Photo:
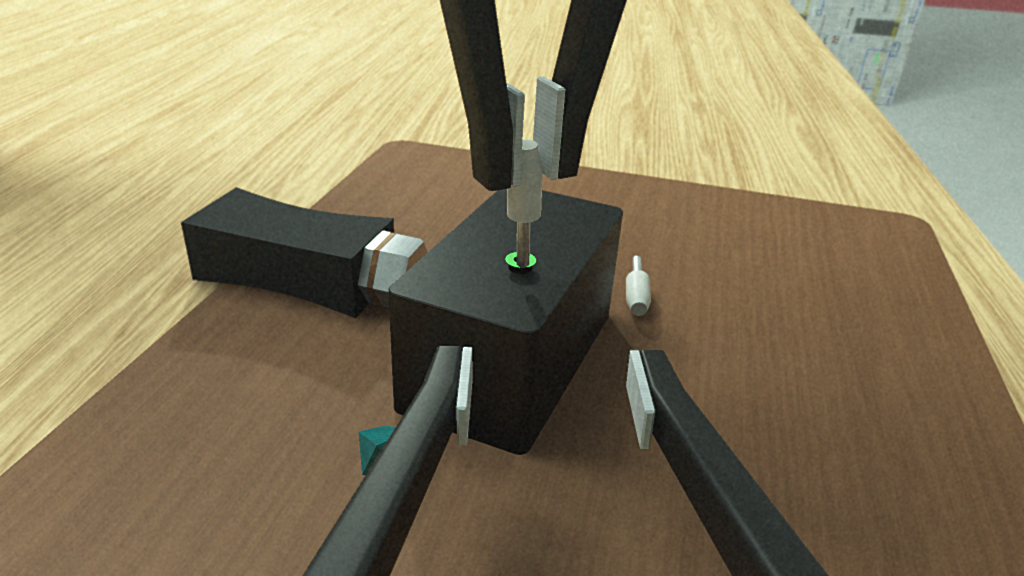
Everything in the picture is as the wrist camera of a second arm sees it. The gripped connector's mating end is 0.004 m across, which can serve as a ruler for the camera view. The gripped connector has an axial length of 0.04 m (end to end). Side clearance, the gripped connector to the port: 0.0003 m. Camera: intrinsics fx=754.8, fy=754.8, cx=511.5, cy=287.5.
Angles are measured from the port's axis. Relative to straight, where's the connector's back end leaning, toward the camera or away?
It's leaning toward the camera.
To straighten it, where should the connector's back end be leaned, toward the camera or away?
It should be leaned away from the camera.
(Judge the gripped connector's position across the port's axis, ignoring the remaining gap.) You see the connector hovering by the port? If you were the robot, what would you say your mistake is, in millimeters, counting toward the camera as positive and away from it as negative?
+7 mm
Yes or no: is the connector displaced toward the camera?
Yes
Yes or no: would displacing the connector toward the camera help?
No
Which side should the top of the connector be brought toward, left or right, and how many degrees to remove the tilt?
Right, 1.9°
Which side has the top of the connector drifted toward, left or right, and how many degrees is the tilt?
Left, 1.9°
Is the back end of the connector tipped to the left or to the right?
left
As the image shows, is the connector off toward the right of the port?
Yes
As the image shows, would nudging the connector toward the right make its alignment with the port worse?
Yes
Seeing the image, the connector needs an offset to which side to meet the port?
The left
